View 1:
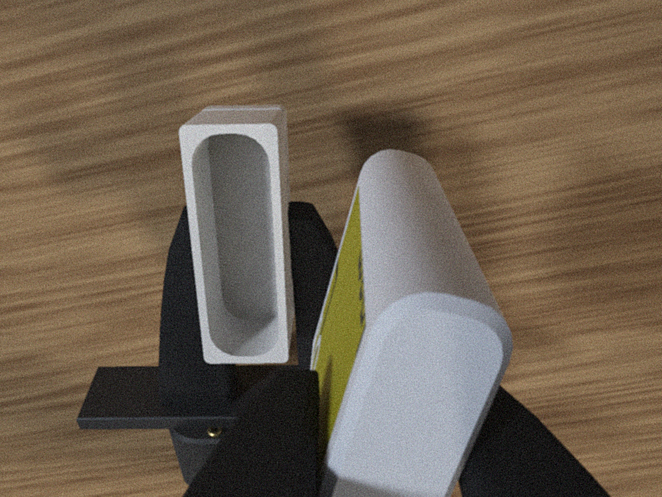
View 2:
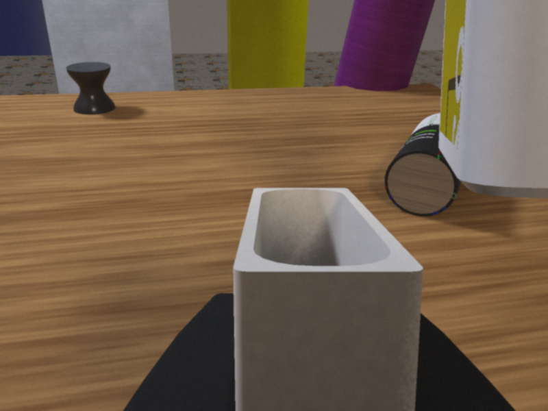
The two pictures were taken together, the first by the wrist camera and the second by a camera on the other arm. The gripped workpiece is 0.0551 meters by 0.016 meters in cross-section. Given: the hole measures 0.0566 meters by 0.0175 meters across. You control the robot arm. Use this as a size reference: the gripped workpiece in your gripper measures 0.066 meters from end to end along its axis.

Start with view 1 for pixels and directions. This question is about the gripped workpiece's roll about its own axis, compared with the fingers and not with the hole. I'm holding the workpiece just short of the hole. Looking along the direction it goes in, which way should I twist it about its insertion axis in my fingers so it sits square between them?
Counterclockwise
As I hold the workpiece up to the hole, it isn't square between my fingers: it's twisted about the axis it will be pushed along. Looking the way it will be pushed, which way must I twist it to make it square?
Counterclockwise
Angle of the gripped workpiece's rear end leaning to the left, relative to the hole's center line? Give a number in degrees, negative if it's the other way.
1
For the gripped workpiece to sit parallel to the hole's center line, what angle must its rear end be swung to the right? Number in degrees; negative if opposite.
1
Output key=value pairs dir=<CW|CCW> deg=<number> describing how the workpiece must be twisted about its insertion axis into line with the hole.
dir=CCW deg=15
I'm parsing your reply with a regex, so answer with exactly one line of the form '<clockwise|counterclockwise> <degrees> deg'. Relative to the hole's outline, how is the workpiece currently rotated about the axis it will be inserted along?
clockwise 15 deg
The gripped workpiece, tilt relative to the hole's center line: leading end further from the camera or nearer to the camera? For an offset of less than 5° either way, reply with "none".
none
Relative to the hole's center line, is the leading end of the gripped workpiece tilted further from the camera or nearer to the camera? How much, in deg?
Nearer, 1°
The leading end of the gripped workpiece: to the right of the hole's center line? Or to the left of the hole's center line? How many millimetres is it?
Right, 30.5 mm
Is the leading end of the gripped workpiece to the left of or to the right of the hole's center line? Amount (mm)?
Right, 30.5 mm
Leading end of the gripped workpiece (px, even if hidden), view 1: (370, 268)
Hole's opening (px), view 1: (237, 253)
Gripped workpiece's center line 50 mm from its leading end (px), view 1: (381, 413)
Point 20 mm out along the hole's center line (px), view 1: (223, 290)
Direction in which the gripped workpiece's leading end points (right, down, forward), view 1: [0.03, -0.39, 0.92]
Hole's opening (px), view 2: (309, 214)
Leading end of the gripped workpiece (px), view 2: (496, 168)
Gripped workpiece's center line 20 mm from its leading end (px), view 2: (505, 42)
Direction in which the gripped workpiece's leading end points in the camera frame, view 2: [0.02, 0.98, 0.21]
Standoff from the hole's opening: 8.1 mm
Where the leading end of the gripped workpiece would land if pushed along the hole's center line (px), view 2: (492, 215)
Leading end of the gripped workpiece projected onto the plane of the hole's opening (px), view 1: (368, 254)
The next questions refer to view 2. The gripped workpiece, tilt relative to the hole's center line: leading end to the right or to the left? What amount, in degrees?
Right, 1°
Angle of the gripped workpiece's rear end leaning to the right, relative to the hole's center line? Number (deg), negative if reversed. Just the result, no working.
-1
